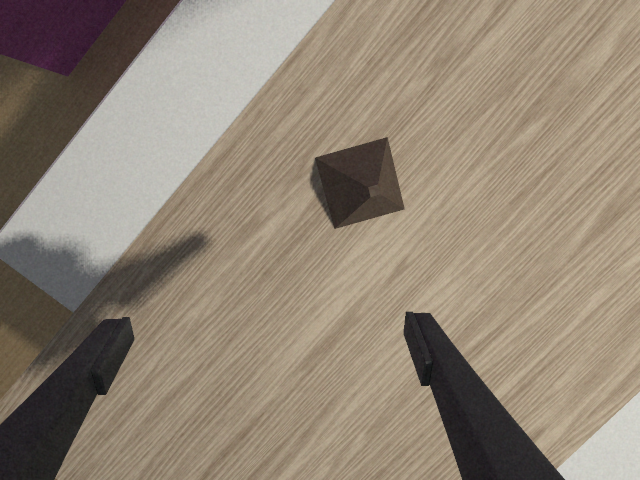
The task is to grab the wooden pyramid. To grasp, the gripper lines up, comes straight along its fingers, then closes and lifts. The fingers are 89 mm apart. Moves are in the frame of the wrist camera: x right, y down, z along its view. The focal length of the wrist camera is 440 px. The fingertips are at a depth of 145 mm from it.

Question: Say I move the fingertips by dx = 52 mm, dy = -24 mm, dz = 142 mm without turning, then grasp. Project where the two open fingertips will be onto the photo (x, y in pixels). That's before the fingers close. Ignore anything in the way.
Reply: (305, 247) and (441, 246)

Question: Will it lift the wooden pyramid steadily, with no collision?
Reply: No.
